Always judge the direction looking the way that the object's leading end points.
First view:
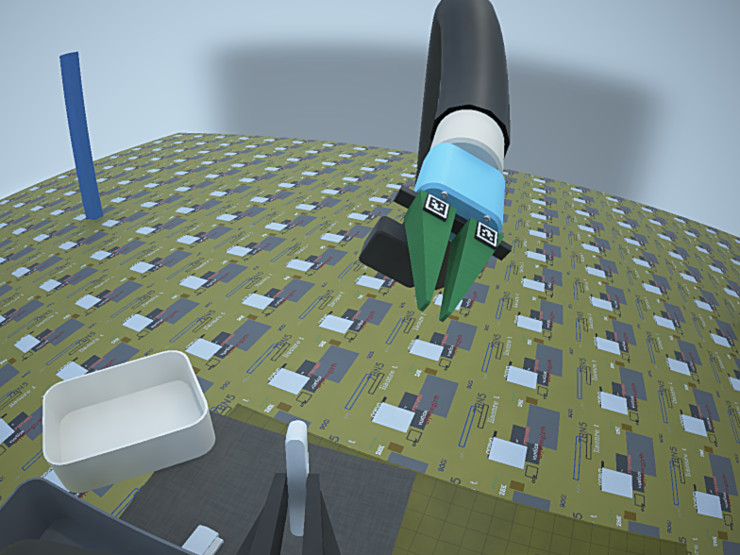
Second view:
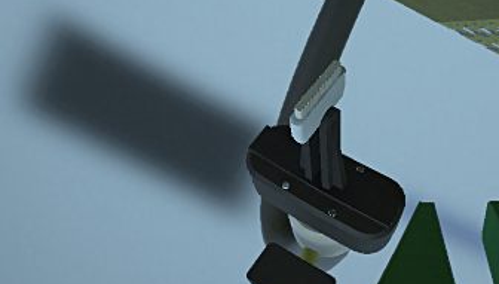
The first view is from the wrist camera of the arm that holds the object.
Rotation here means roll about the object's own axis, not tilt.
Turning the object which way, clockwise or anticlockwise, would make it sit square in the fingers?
Clockwise
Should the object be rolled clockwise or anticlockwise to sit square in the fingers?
Clockwise
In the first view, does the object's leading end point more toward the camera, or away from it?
Away
